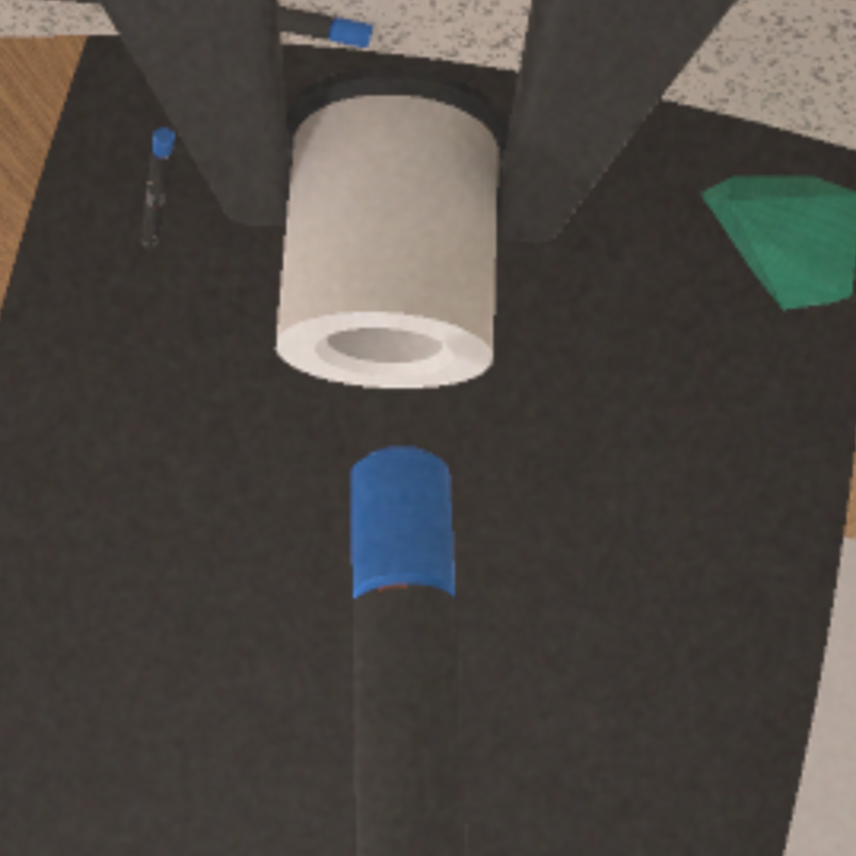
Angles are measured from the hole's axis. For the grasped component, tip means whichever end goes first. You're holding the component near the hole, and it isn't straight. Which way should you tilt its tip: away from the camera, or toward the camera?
toward
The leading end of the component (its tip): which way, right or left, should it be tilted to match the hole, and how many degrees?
Right, 5°
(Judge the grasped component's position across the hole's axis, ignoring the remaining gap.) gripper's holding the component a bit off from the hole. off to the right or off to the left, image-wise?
to the right
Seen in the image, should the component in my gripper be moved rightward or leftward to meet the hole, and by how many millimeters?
Leftward, 2.2 mm
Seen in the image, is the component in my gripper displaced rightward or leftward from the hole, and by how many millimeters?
Rightward, 2.2 mm
